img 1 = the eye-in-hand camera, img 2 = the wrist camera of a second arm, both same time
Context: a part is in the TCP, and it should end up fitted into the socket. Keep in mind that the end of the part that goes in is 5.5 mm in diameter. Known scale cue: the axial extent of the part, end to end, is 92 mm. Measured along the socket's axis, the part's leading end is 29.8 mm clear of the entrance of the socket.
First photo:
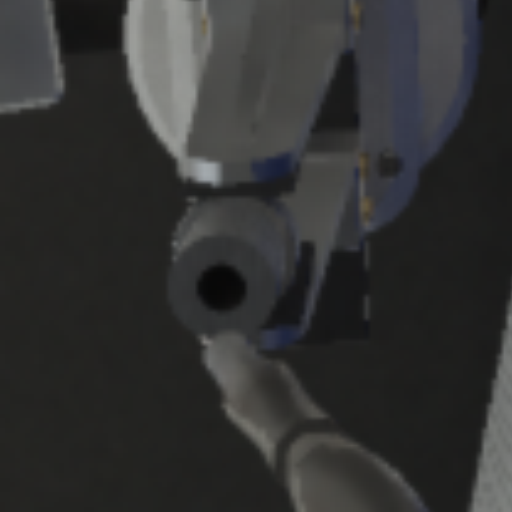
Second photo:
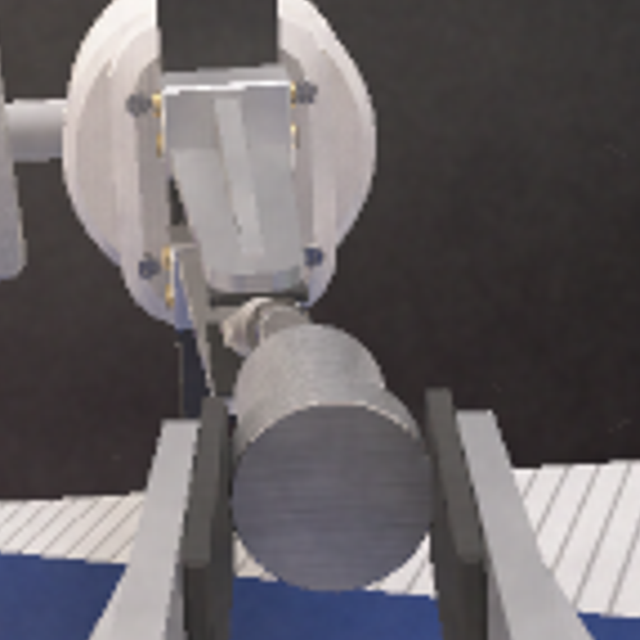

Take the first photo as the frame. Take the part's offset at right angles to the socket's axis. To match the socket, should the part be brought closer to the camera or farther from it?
Farther
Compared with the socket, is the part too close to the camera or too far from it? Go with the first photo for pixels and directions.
Too close
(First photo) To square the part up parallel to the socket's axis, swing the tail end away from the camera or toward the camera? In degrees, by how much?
7° away
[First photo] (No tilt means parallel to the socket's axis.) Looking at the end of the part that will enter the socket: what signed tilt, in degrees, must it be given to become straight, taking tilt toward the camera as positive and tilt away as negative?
7°
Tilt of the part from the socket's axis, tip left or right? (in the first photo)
Left
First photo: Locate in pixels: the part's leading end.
(227, 354)
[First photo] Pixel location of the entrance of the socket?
(221, 288)
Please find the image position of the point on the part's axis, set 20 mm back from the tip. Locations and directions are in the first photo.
(270, 405)
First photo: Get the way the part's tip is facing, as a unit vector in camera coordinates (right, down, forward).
[-0.23, -0.29, 0.93]
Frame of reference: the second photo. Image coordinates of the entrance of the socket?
(308, 395)
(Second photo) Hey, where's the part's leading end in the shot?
(287, 332)
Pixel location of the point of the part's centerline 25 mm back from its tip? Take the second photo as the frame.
(276, 331)
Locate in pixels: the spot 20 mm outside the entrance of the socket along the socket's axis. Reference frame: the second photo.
(293, 328)
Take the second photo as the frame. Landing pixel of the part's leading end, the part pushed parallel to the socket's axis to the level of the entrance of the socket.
(309, 432)
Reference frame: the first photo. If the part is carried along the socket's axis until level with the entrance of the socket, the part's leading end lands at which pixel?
(251, 286)
